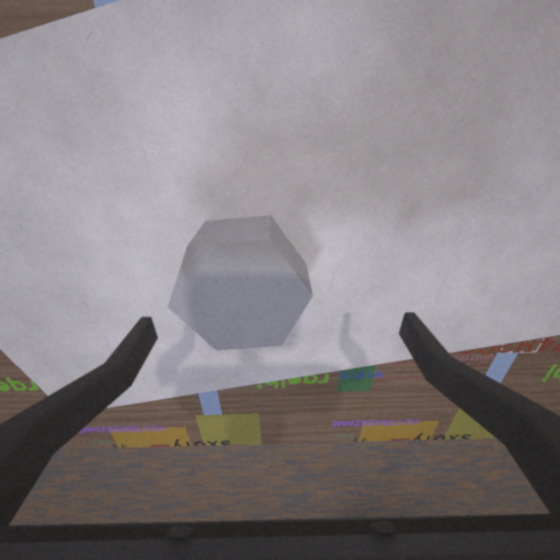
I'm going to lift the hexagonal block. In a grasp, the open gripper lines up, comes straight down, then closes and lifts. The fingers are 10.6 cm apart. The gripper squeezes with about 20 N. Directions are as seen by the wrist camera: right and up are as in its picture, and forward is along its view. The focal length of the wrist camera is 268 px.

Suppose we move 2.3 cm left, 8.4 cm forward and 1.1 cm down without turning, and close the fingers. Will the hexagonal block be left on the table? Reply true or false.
true
